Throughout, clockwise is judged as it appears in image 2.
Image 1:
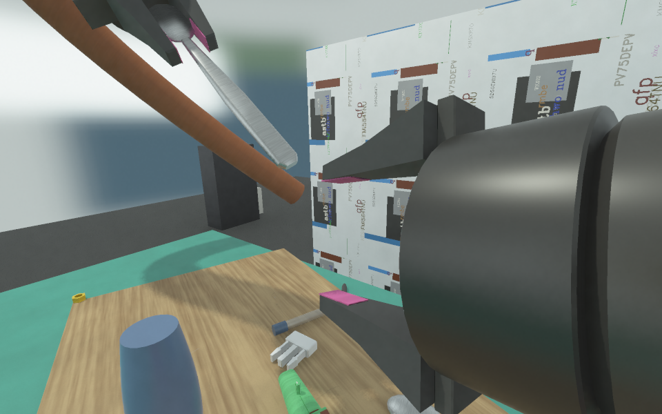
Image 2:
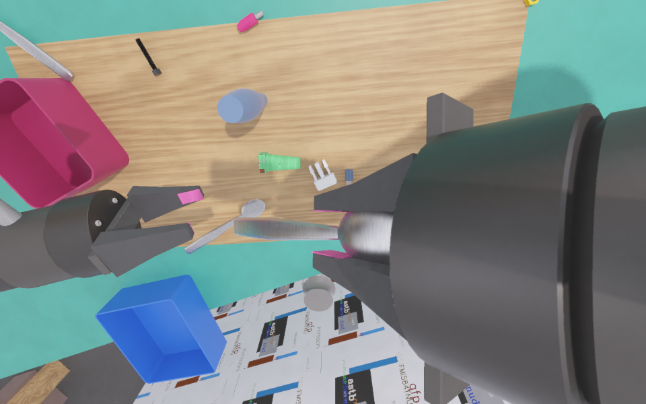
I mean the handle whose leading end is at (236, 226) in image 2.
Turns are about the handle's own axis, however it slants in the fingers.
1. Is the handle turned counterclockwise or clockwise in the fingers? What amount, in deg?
4.0 degrees counterclockwise
